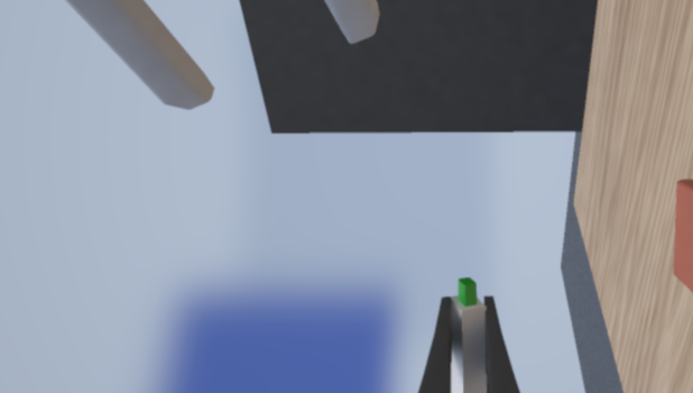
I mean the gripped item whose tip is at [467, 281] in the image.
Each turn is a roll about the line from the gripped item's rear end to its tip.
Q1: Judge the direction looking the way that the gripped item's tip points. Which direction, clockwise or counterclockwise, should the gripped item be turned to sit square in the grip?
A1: Counterclockwise
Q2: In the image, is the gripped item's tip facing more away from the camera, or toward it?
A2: Toward
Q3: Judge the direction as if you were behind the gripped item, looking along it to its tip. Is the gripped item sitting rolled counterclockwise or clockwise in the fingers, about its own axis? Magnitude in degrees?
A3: Clockwise, 21°
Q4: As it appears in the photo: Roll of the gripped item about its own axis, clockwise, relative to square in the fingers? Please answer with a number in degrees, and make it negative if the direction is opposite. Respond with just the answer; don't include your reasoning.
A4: -21
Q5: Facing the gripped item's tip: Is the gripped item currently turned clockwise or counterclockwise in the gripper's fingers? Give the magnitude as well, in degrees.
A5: Counterclockwise, 21°
